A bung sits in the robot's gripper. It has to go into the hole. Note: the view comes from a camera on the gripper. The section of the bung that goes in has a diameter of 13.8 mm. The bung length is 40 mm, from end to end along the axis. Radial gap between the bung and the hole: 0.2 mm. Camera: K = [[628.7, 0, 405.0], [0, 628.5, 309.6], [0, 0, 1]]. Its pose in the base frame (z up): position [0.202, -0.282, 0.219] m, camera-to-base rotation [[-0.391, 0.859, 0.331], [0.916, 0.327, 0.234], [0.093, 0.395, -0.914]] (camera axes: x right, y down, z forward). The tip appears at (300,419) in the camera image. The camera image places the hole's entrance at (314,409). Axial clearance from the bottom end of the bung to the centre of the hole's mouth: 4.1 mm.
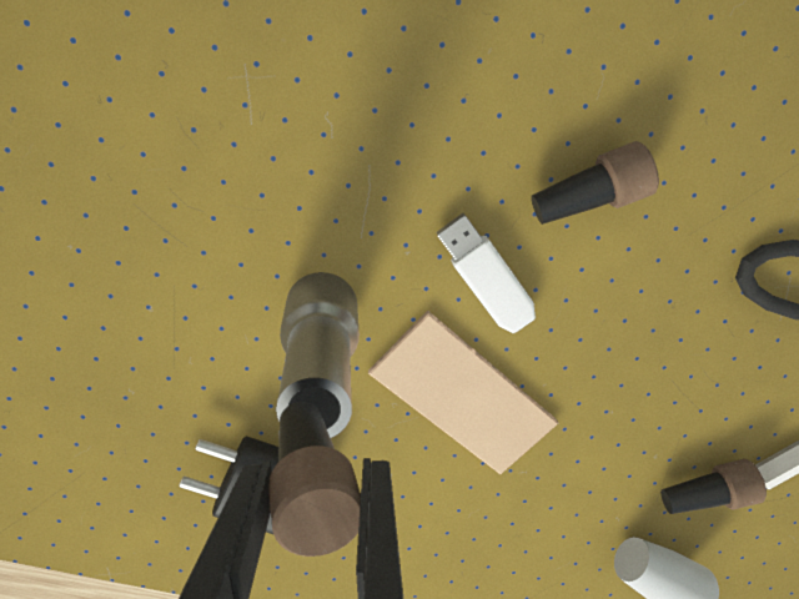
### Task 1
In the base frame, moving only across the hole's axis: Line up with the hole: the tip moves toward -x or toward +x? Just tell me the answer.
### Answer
-x
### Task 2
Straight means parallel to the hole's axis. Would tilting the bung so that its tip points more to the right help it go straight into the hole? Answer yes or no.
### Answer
yes
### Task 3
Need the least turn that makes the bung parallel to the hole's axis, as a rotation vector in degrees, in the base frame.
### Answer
[8, 4, 0]
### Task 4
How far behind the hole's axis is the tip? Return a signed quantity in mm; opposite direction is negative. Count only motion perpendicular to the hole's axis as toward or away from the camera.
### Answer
0.6
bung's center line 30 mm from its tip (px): (314,492)
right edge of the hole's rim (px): (340,411)
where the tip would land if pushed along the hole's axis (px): (301,410)
